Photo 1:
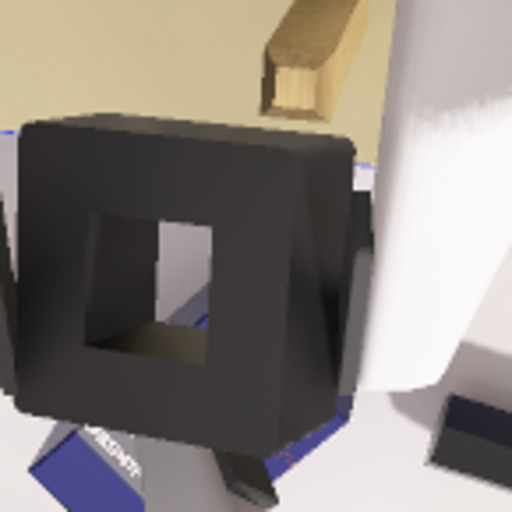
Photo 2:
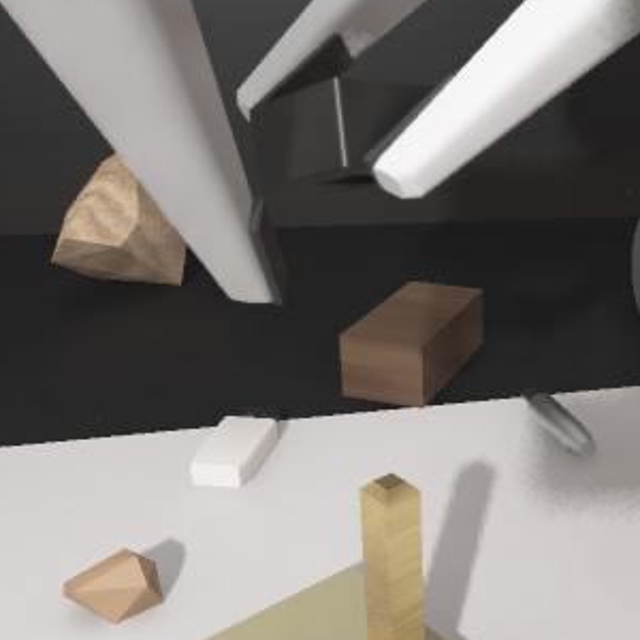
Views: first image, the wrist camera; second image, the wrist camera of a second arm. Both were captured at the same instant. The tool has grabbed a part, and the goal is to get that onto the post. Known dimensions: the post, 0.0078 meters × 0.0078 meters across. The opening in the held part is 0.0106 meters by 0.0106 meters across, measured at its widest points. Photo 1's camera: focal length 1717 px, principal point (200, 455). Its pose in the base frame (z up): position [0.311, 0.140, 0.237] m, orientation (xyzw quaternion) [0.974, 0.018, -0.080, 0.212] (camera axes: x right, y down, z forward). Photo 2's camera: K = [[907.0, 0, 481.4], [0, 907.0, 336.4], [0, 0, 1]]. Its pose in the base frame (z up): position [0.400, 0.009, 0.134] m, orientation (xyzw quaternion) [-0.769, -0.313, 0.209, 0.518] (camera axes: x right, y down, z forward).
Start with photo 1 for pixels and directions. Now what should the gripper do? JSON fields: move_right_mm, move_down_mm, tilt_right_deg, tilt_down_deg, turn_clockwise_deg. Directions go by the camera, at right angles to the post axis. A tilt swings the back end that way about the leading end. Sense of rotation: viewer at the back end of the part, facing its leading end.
{"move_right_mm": 0.4, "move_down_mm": -2.9, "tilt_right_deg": 17, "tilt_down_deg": 9, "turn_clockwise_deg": 3}

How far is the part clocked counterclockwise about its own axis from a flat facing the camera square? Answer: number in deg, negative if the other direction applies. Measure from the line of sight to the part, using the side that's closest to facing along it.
-22.9

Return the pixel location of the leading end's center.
(215, 266)

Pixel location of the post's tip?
(294, 88)

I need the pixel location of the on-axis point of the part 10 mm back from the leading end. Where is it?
(159, 284)

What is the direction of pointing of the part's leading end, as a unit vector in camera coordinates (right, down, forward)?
[0.44, -0.23, 0.87]

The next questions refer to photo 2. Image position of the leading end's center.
(361, 180)

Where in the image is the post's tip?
(389, 481)

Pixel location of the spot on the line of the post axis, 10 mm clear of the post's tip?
(387, 431)

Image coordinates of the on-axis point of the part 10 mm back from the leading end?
(354, 114)

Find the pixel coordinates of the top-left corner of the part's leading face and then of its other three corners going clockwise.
(255, 190), (344, 168), (468, 169), (374, 189)

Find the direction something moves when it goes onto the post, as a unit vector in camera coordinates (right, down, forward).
[0.00, 0.93, 0.38]

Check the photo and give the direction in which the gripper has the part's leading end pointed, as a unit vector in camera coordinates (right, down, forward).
[0.10, 0.99, 0.07]

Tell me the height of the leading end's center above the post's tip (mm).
54.8

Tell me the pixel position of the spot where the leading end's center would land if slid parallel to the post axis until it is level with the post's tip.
(375, 486)

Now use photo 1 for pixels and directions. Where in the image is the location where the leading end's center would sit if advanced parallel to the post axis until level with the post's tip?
(291, 113)
